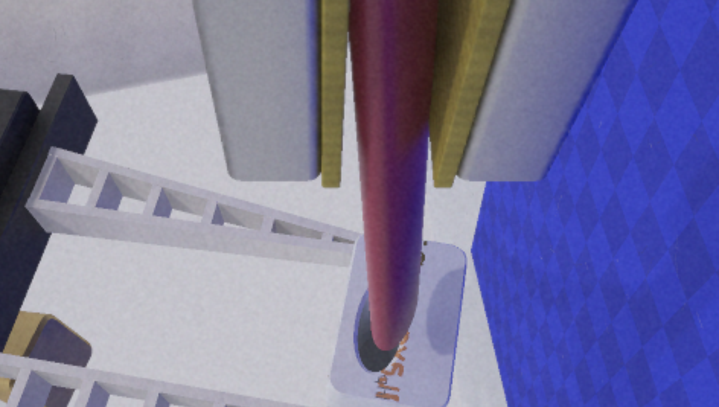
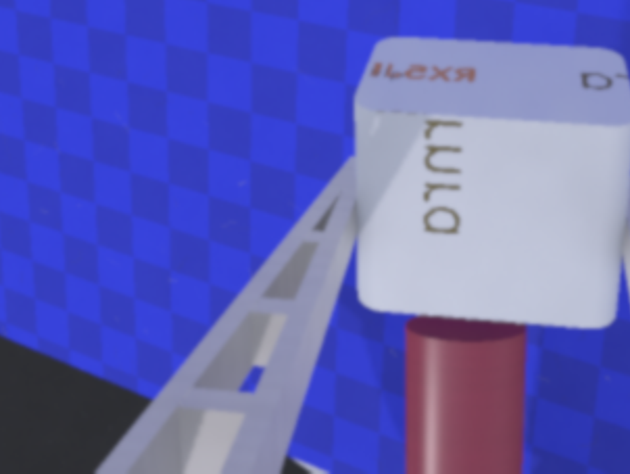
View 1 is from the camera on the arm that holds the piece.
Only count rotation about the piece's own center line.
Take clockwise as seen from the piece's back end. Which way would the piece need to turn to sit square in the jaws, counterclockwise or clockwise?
counterclockwise
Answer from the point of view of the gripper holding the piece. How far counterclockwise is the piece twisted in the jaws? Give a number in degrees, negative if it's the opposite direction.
-15
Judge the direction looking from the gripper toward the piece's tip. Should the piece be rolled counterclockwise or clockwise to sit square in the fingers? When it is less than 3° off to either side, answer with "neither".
counterclockwise
